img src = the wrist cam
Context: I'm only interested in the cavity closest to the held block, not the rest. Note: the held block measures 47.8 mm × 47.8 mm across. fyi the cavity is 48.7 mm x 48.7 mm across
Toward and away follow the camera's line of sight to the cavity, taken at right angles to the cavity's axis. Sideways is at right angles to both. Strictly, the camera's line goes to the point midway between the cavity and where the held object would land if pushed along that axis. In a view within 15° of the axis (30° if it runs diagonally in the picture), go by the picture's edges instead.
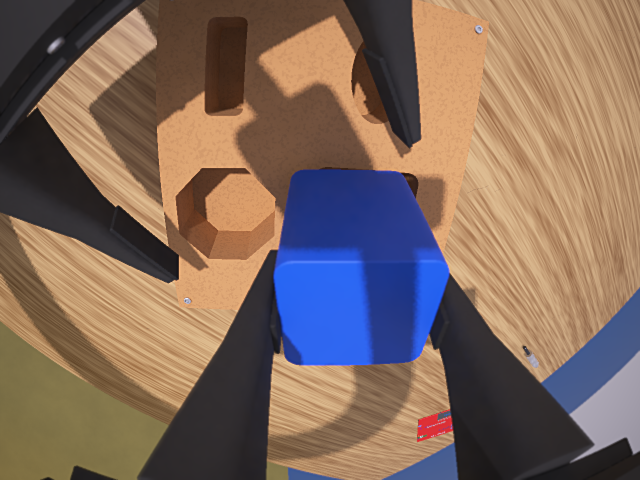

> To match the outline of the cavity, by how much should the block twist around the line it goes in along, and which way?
Clockwise, 5°.

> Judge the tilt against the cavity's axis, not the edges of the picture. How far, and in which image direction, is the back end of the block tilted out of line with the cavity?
8° to the left

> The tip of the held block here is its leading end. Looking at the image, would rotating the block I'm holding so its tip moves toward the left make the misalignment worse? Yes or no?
No

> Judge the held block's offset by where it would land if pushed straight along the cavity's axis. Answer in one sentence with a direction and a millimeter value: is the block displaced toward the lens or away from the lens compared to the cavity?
It is displaced 6.4 mm toward the lens.

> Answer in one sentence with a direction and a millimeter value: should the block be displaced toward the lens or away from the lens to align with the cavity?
It should be displaced 6.4 mm away from the lens.

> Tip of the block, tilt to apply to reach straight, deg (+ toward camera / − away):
-4°

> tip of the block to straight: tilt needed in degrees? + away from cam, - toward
+4°

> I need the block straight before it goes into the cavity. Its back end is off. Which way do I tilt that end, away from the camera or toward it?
Toward the camera.

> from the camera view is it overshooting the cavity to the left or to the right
to the left
